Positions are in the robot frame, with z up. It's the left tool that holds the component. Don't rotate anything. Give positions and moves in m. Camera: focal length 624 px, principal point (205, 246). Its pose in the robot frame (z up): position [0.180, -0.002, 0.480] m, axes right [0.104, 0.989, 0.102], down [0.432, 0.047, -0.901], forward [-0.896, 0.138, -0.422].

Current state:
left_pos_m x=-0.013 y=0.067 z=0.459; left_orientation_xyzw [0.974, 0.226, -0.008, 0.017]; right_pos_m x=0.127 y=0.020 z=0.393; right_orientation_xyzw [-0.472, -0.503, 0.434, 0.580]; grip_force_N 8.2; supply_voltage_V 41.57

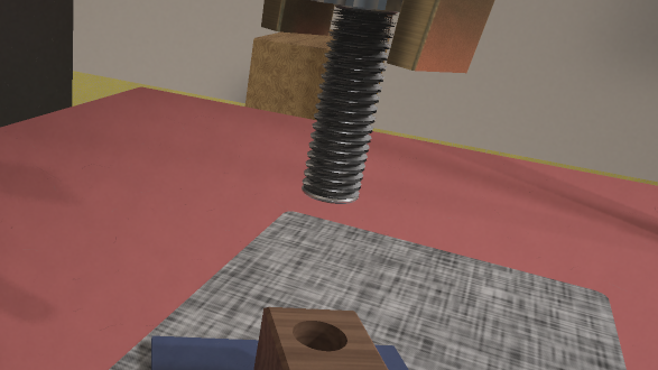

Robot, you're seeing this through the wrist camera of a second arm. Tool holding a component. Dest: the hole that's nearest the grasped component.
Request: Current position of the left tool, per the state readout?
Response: x=-0.013 y=0.067 z=0.459
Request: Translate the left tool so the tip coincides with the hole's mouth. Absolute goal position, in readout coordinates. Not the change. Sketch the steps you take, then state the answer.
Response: Now at x=-0.013 y=0.067 z=0.459
Move by x=-0.001 y=0.007 z=-0.057
x: -0.013 - 0.001 = -0.014
y: 0.067 + 0.007 = 0.074
z: 0.459 - 0.057 = 0.402
=> x=-0.014 y=0.074 z=0.402
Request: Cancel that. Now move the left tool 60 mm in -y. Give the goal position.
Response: x=-0.013 y=0.007 z=0.459
